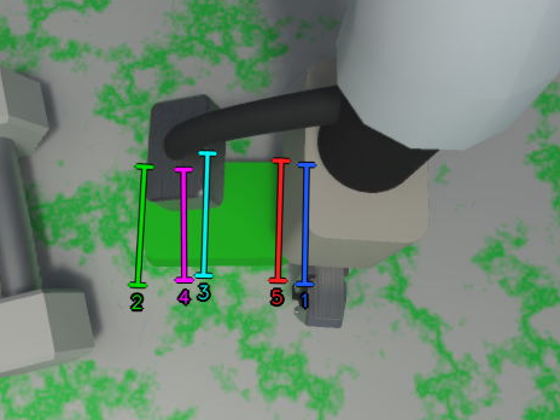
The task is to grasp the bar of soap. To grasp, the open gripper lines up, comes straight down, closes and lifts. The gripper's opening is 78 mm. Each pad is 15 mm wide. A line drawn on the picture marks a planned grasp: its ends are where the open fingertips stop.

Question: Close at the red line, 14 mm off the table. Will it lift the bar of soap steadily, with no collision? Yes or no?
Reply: Yes
